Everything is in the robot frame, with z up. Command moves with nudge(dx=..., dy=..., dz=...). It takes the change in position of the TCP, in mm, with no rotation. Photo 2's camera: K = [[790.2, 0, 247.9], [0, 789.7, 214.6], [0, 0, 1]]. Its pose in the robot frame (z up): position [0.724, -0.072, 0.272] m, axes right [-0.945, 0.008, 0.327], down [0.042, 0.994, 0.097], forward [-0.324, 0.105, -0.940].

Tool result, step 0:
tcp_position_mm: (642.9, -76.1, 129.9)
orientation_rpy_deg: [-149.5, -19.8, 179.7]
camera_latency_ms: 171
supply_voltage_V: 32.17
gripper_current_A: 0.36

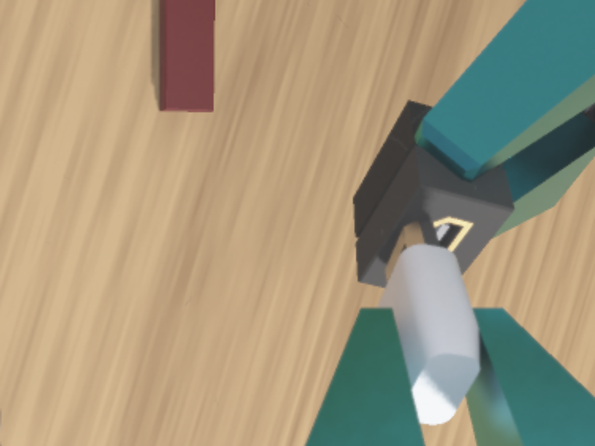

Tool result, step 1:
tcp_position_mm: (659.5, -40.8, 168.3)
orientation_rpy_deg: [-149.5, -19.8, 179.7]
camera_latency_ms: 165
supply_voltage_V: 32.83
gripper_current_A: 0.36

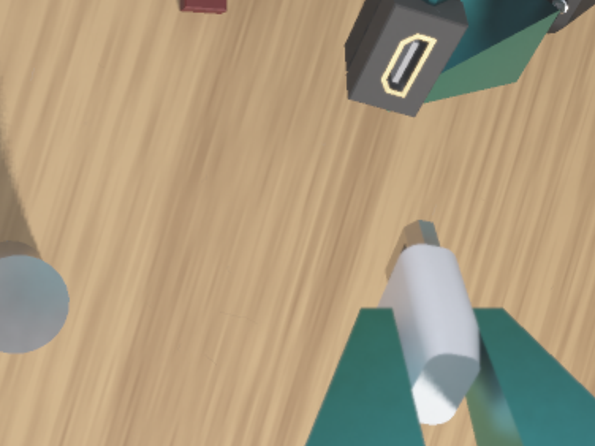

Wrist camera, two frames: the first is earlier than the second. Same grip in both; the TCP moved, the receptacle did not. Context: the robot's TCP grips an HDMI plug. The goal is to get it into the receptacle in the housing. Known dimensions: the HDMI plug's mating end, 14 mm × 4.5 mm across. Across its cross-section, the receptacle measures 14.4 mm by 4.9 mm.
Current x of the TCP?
659.5
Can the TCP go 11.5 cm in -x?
nudge(dx=-115.0, dy=0.0, dz=0.0)
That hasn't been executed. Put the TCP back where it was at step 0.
nudge(dx=-16.6, dy=-35.3, dz=-38.4)
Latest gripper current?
0.36 A
